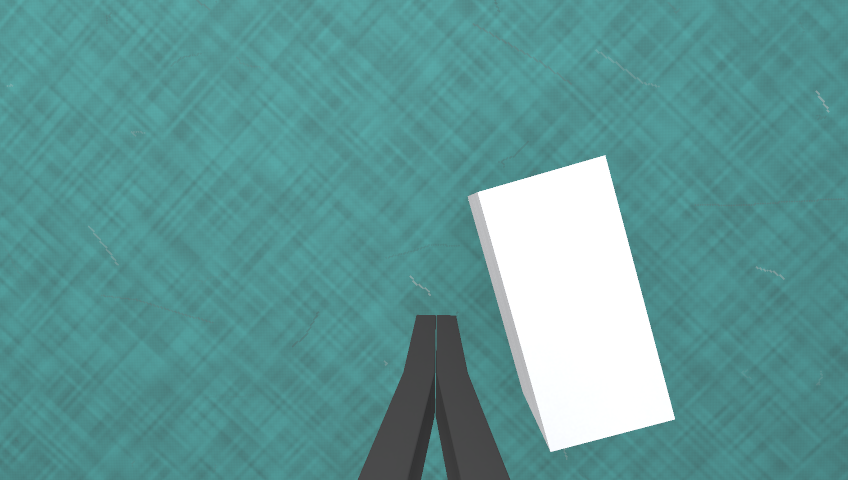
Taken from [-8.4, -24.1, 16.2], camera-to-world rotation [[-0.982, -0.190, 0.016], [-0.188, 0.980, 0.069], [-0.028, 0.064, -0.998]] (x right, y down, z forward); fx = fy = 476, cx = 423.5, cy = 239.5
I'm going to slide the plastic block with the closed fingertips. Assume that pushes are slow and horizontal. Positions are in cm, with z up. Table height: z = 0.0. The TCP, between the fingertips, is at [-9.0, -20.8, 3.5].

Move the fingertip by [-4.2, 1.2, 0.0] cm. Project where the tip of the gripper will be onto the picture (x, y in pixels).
[579, 409]

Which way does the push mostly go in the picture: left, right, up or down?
right

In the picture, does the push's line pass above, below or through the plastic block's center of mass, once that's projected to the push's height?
Below it

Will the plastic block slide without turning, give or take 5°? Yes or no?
No

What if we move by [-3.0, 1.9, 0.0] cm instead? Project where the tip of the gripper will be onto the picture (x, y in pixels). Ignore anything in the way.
[530, 423]

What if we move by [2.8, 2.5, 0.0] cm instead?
[319, 404]

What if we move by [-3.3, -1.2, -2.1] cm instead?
[546, 300]

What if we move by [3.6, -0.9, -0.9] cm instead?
[320, 275]

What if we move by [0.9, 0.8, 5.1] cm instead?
[370, 453]

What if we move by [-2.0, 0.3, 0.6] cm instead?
[509, 367]
